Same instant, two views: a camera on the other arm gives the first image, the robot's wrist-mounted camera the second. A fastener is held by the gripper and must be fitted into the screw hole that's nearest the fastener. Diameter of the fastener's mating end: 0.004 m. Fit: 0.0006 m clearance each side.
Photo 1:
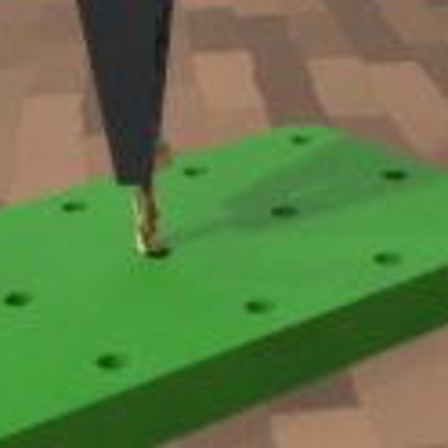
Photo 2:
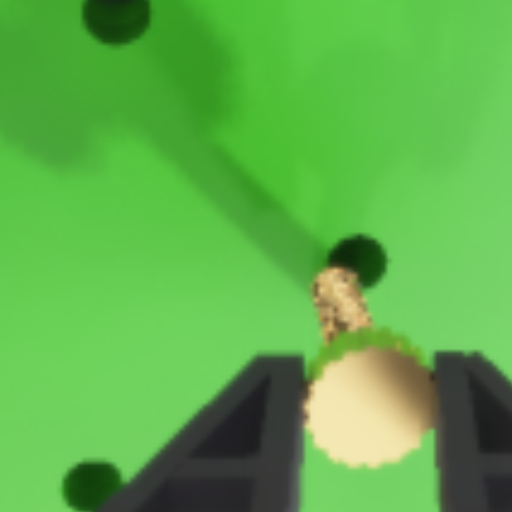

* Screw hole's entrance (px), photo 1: (159, 252)
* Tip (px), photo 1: (149, 247)
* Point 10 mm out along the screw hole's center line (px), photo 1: (156, 198)
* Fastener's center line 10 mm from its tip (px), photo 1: (145, 194)
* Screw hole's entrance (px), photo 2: (356, 263)
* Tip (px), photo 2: (334, 288)
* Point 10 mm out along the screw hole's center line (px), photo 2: (378, 323)
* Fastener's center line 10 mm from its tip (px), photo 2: (354, 350)
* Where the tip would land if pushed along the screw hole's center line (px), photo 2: (334, 287)
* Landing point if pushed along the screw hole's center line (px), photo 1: (149, 248)

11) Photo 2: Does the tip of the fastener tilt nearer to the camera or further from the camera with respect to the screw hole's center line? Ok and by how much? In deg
0.0°

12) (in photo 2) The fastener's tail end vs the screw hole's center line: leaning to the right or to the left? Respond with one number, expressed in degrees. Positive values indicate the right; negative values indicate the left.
0.0

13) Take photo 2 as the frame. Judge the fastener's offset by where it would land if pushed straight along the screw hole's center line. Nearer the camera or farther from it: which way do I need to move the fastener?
Nearer the camera.

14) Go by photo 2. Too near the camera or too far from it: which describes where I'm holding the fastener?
Too far from it.
